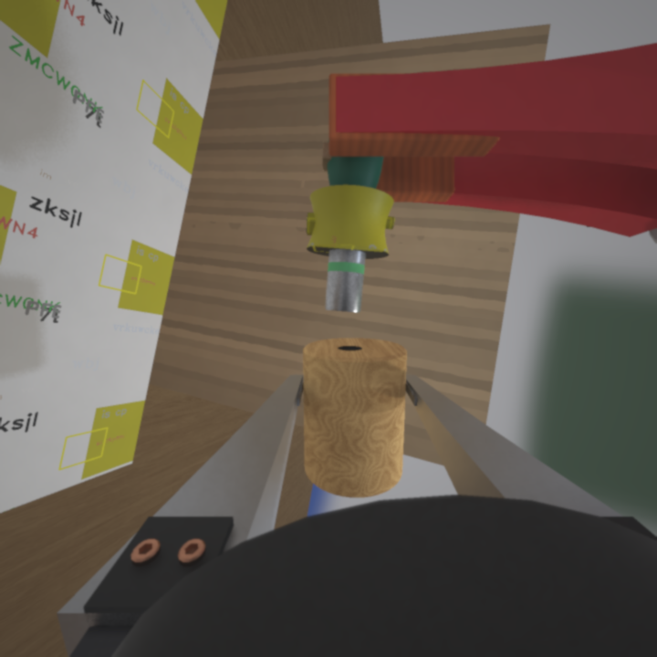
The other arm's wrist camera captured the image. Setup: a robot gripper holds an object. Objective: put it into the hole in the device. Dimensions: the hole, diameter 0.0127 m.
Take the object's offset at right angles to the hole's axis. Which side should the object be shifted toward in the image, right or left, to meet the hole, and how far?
Right, 2.9 mm
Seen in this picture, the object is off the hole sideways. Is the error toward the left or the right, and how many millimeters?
Toward the left, 2.9 mm
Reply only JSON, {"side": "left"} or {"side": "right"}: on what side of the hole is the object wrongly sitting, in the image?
{"side": "left"}
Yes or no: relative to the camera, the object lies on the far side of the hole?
No
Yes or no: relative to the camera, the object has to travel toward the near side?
No
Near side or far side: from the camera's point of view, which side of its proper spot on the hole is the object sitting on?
Near side
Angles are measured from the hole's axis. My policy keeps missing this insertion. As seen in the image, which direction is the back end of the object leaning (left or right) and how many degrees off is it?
Right, 4.3 degrees
